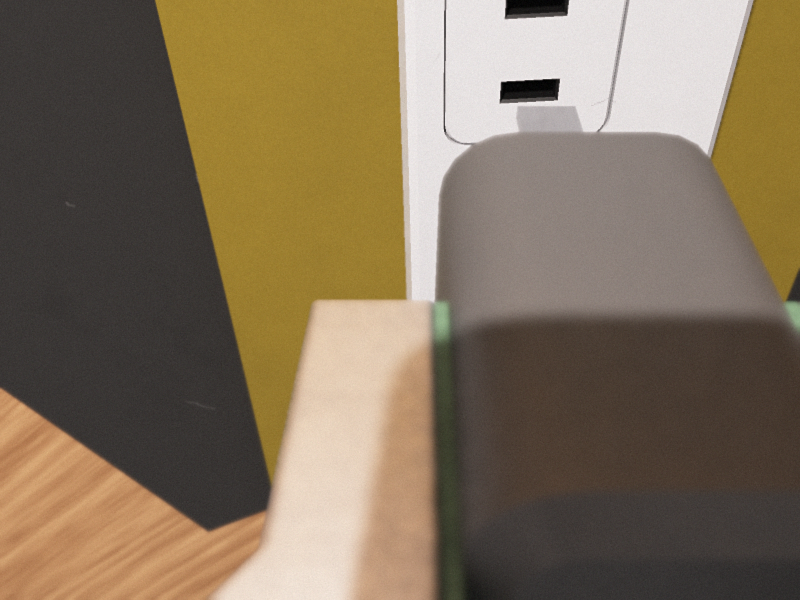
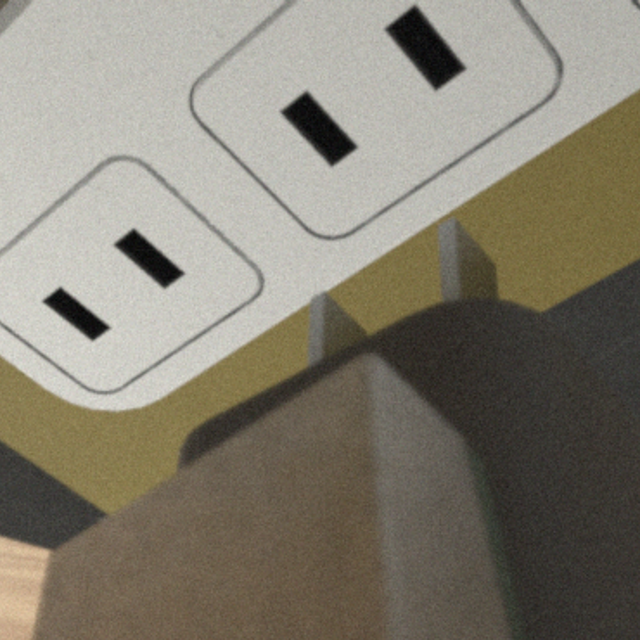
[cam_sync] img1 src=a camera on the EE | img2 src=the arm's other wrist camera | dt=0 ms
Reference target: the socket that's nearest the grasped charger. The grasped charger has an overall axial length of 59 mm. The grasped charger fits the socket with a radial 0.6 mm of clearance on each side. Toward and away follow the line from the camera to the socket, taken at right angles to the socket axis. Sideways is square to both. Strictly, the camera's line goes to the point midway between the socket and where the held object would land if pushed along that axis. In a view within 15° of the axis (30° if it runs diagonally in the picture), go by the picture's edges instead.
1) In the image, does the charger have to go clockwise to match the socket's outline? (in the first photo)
No.
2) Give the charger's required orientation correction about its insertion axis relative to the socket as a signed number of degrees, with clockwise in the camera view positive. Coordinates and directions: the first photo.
-2°
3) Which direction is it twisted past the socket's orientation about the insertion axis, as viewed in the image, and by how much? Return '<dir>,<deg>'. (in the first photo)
clockwise,2
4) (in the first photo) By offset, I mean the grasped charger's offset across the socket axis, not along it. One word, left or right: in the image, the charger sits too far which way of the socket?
left
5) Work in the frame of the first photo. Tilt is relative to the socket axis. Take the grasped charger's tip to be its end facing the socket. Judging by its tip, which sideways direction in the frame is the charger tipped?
Right
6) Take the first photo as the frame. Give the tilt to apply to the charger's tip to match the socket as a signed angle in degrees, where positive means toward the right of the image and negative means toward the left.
-2°
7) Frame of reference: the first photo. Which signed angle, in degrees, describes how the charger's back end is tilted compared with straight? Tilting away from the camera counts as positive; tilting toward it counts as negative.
-4°
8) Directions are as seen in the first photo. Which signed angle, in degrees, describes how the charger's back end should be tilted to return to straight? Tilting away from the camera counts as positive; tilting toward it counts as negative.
+4°
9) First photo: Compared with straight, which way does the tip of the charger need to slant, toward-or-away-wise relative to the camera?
Toward the camera
